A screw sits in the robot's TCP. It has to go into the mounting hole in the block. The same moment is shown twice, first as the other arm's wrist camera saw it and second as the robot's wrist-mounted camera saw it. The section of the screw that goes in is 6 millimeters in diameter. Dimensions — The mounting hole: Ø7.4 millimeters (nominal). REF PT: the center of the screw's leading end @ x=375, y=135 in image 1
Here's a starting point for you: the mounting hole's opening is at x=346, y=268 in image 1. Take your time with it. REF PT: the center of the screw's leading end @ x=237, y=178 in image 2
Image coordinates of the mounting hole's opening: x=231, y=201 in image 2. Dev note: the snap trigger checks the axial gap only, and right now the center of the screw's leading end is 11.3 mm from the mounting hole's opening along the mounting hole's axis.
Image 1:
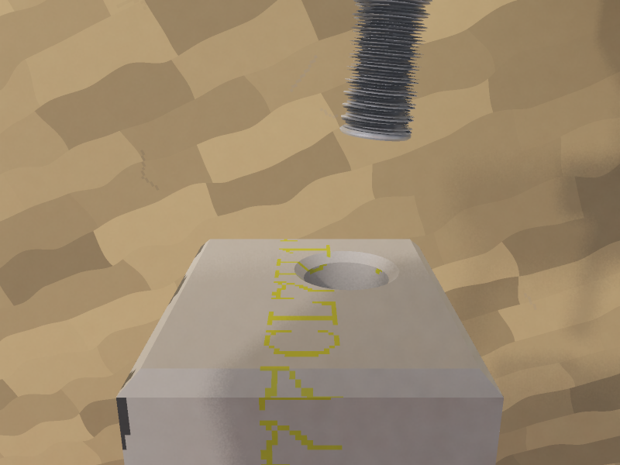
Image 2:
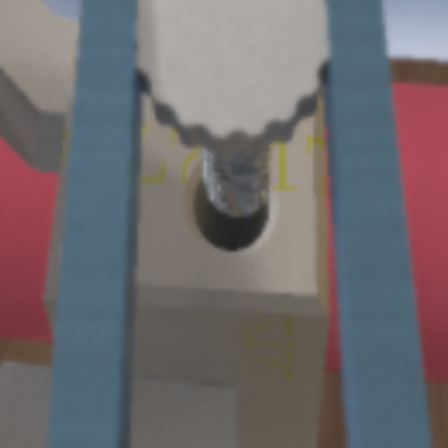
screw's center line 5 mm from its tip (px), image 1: x=383, y=71
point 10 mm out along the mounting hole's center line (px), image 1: x=348, y=153
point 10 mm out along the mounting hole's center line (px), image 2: x=230, y=156
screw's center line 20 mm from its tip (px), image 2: x=234, y=100
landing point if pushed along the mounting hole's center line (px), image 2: x=238, y=228
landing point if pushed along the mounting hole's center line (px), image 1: x=370, y=265
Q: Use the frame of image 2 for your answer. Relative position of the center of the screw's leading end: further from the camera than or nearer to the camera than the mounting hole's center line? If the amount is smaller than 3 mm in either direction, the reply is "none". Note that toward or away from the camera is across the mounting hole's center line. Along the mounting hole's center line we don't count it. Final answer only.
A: none
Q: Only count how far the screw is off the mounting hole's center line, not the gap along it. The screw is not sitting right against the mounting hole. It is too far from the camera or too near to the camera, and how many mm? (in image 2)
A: Too near to the camera, by 2.2 mm.
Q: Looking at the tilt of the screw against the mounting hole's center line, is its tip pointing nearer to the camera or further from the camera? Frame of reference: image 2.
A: further
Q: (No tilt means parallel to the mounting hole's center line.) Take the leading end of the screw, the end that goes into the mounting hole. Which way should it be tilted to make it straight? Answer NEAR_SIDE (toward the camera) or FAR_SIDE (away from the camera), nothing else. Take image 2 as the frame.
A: NEAR_SIDE
